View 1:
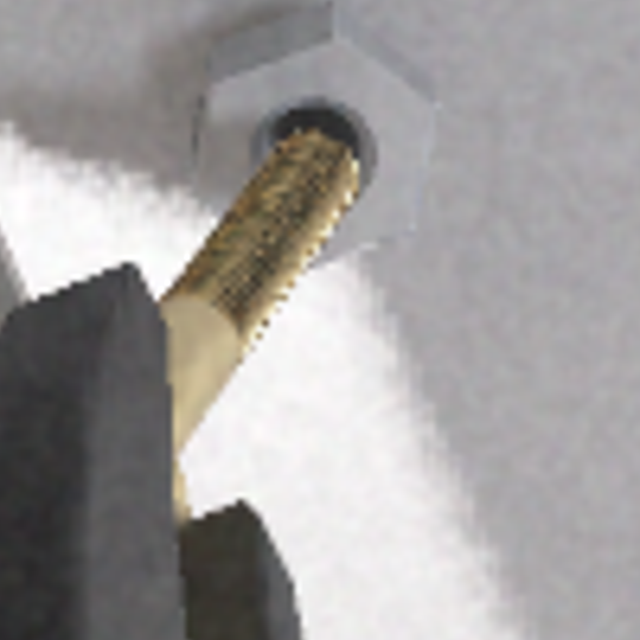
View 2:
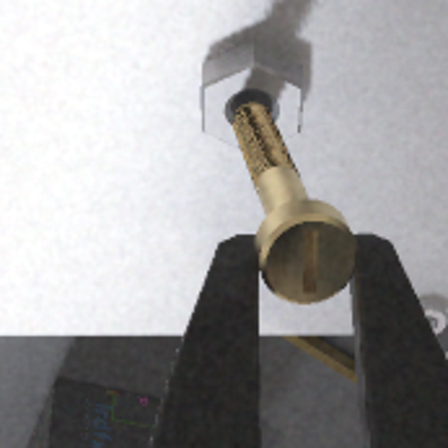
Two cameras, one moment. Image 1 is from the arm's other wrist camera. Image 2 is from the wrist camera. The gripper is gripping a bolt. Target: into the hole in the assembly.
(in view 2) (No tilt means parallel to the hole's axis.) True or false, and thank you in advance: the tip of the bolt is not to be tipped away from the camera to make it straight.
True

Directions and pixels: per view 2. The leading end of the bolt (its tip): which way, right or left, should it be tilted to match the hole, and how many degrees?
Right, 7.5°
